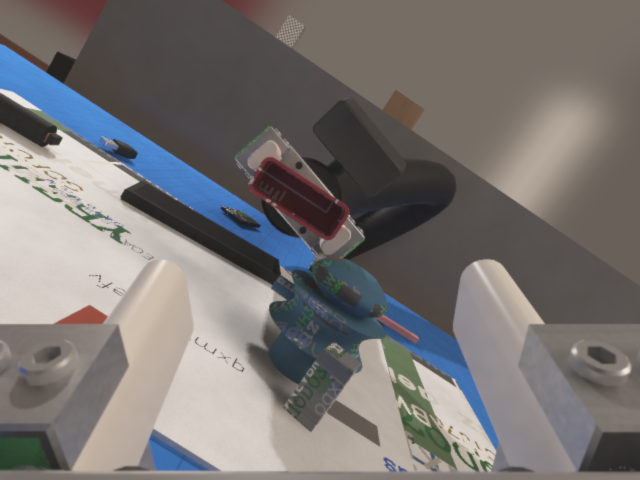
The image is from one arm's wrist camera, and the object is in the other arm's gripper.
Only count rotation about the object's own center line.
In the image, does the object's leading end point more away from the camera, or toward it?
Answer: toward
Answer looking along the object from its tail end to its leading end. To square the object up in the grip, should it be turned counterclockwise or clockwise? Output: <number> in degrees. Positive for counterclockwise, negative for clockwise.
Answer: 16.4
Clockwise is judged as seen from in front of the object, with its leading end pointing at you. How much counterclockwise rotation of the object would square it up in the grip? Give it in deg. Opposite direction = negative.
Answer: -16.4
